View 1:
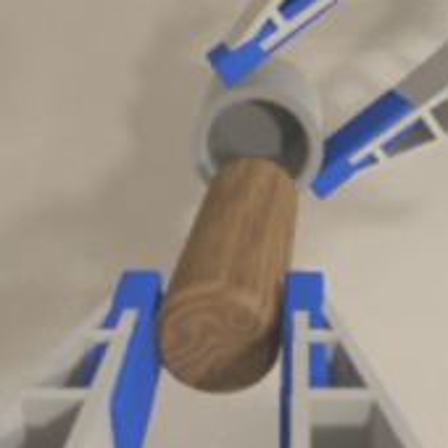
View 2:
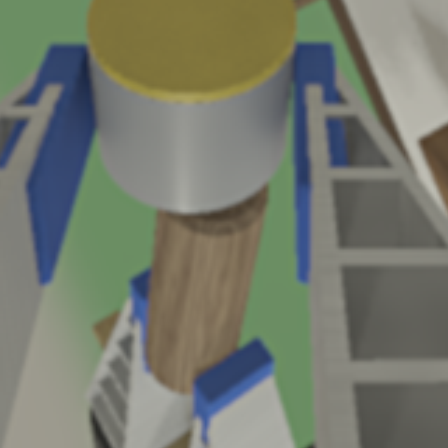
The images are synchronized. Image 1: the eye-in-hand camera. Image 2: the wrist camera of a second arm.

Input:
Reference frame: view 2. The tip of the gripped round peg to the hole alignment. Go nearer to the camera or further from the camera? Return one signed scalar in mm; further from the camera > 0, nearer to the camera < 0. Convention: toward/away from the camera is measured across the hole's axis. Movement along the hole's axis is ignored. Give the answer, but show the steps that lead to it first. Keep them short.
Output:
View 2: tip at x=215, y=181, hole at x=194, y=131
View 1: tip at x=253, y=198, hole at x=256, y=149
Let g be the gap along the axis, d the offset away from view 2's camera, and s the offset to the right in view 2
s ≈ 4.3 mm
In view 2 it looks 10.3 mm out along the axis: 0.64 g - 0.77 d + 0.01 s = 10.3
In view 1 it looks 12.4 mm out along the axis: 0.4 g + 0.59 d + 0.7 s = 12.4
Solving: g = 19.4 mm, d = 2.8 mm
So: -2.8
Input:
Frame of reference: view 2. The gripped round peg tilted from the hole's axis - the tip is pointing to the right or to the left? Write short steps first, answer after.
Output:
Tip at x=215, y=181
50 mm back along its center line: x=196, y=310
If it were straight, that would be at x=213, y=309
The difference has a component of 17.5 px to the left
At about 4.12 px/mm, that's 17.5 / 4.12 = 4.2 mm
Its rear end leans asin(4.2 / 50) = 5° that way, so its tip points to the right
So: Right
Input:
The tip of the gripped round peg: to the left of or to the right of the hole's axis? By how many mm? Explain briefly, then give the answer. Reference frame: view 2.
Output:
Tip at x=215, y=181, hole at x=194, y=131
Gap along the axis ≈ 19.5 mm
Pushed straight in, it lands at x=216, y=120
Its miss has a component of 22.0 px to the right
Scale that way ≈ 5.12 px/mm
Offset = 22.0 / 5.12 = 4.3 mm
So: Right, 4.3 mm
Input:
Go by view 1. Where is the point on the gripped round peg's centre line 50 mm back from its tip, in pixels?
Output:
x=228, y=292
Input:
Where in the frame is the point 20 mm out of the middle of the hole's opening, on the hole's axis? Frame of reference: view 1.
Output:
x=252, y=181
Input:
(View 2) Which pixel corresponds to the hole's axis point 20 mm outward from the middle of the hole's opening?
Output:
x=194, y=194
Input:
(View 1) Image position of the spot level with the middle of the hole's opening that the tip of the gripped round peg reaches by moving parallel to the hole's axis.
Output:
x=257, y=166
